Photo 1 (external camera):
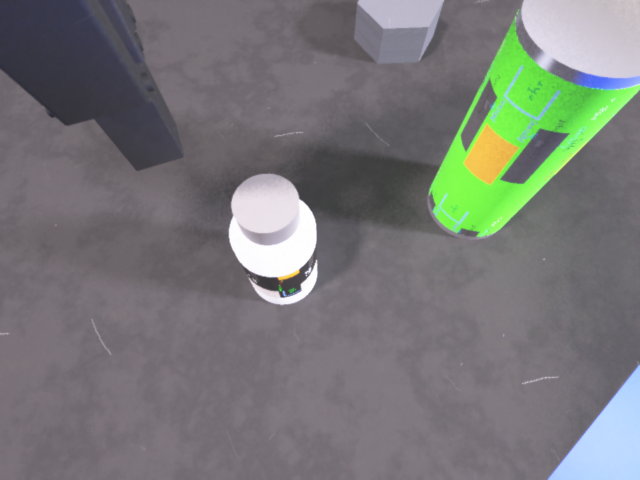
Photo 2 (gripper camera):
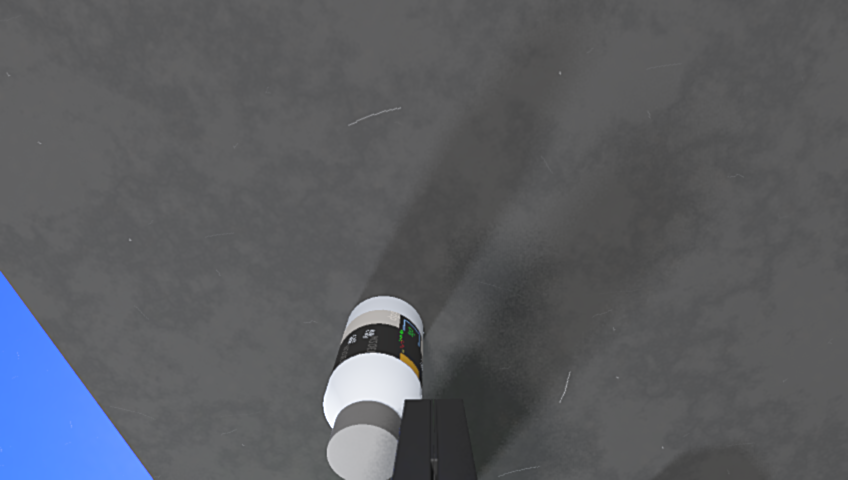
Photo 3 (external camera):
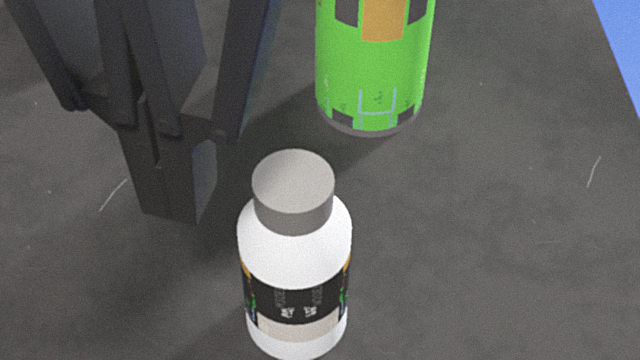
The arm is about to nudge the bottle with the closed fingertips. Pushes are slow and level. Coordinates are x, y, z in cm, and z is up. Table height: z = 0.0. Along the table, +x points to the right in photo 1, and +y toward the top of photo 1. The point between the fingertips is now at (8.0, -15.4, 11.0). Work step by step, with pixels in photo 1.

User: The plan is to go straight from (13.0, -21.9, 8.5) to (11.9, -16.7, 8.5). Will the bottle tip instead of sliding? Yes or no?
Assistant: Center of mass: (277, 247)
Path: (287, 333) to (266, 208)
The push is 8.5 cm up, and the edge of the base is 2.1 cm past the center of mass.
Tipping takes table friction over about 0.2, and most tables have more.
Answer: Yes
